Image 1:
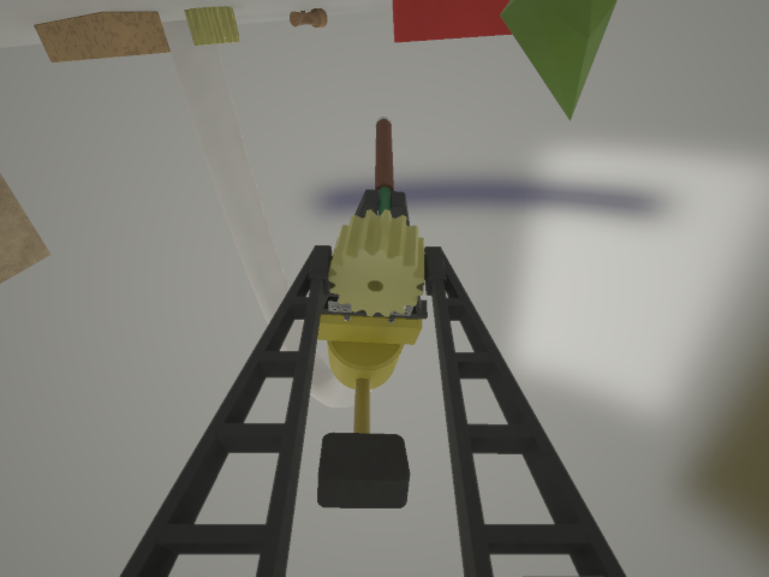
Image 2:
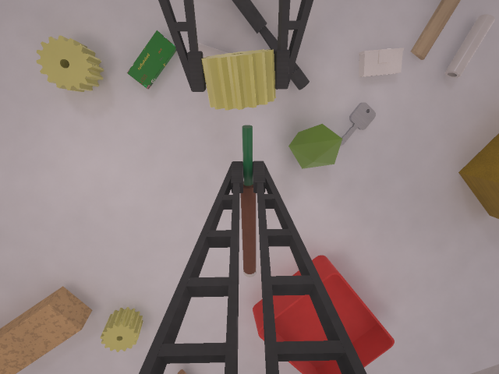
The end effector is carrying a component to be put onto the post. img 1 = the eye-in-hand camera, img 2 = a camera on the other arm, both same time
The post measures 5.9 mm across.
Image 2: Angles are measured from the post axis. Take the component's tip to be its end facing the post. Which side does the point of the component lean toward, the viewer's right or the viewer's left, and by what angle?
The viewer's right, 5°

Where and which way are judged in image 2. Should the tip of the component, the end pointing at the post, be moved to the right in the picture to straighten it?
No

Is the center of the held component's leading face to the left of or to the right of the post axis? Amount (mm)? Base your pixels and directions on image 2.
Left, 2.2 mm

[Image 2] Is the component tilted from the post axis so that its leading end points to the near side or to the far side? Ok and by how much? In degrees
0°

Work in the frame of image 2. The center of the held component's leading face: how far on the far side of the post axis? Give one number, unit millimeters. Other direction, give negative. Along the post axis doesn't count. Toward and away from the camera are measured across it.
+5.3
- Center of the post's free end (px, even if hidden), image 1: (384, 237)
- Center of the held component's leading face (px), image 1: (380, 245)
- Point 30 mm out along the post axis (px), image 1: (385, 285)
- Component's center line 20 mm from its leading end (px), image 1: (376, 280)
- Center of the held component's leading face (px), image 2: (242, 101)
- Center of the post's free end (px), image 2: (247, 126)
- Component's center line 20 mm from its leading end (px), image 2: (238, 60)
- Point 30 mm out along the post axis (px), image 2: (246, 66)
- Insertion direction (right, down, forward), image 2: [0.02, 0.87, 0.50]
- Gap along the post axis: 12.6 mm
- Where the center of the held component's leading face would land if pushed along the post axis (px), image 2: (243, 123)
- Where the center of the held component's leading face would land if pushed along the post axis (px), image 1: (380, 227)

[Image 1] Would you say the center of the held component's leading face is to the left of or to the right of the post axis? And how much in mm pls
Left, 1.7 mm

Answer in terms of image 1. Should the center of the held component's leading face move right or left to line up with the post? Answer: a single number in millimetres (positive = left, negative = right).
-1.7
